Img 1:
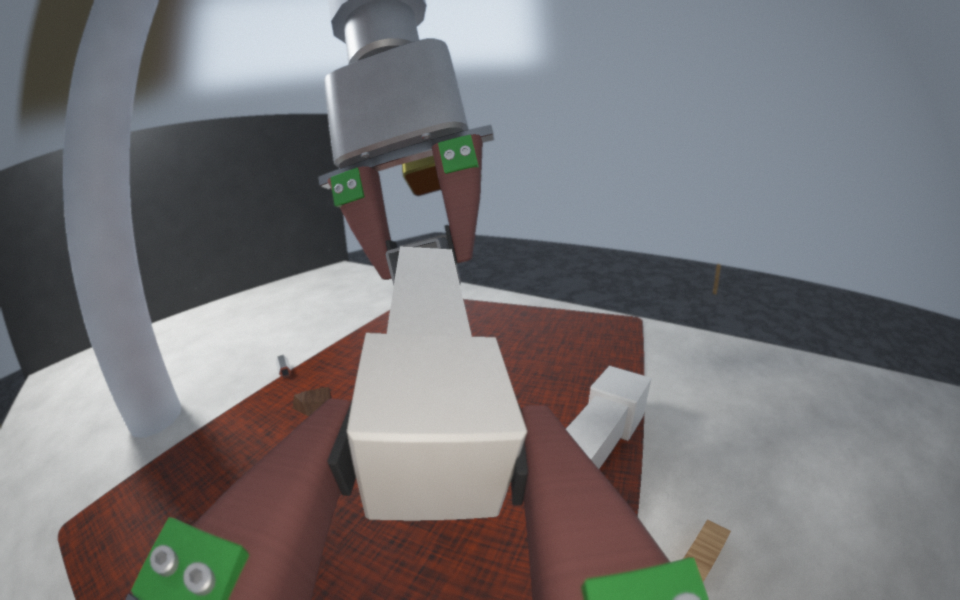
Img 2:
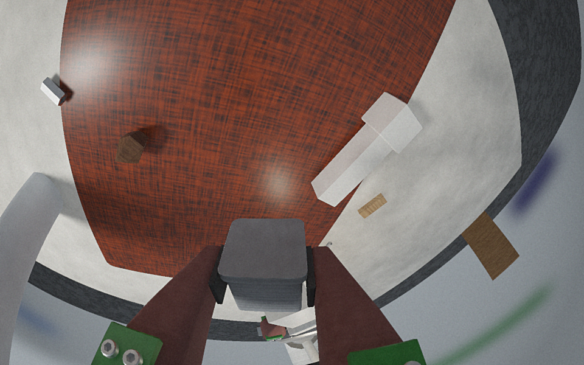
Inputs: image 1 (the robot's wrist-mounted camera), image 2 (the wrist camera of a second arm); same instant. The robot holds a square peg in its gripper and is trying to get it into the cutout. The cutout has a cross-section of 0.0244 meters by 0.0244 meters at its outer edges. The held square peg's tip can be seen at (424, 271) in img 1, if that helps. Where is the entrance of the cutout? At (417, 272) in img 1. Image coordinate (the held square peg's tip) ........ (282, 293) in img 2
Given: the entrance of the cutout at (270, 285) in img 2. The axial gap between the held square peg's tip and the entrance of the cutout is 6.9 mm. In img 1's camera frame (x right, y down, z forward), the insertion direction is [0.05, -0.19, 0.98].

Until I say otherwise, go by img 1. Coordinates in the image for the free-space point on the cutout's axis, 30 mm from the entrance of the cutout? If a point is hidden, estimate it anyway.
(399, 280)
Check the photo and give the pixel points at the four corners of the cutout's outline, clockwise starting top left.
(388, 253), (436, 241), (448, 291), (400, 302)
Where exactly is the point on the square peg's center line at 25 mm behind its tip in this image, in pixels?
(424, 296)
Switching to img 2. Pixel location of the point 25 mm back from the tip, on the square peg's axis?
(290, 301)
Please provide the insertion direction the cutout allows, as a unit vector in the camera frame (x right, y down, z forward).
[0.00, -0.86, -0.51]
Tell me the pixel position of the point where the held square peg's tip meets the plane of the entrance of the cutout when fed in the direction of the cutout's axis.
(281, 285)
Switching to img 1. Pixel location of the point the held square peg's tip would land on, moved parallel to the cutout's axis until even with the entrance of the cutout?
(427, 270)
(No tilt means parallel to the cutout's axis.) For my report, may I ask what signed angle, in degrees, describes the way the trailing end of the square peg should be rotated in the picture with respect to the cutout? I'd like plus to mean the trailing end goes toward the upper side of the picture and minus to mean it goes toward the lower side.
+17°
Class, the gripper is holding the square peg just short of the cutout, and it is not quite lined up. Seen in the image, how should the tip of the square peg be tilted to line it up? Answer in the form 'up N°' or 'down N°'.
down 17°
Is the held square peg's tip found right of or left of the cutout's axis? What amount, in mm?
right, 5 mm
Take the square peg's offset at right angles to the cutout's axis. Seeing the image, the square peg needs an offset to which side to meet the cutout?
The left
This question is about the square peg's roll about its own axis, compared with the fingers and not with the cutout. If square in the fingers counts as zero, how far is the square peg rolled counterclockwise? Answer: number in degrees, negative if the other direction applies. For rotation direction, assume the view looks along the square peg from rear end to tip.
-7
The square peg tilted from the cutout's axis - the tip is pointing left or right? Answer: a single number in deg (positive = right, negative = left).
-12
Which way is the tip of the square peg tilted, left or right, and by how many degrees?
Left, 12 degrees
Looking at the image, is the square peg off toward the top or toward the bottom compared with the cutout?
It's off toward the top of the image.
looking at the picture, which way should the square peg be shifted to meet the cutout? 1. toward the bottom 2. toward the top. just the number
1
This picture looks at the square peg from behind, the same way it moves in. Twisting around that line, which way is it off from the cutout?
Clockwise.
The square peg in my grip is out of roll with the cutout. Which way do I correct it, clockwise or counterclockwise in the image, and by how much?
Counterclockwise, by 20°.
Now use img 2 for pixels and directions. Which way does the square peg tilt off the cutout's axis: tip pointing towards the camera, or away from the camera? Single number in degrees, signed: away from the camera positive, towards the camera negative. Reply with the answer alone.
-18
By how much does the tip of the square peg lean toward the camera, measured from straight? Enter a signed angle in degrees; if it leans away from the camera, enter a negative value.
18°
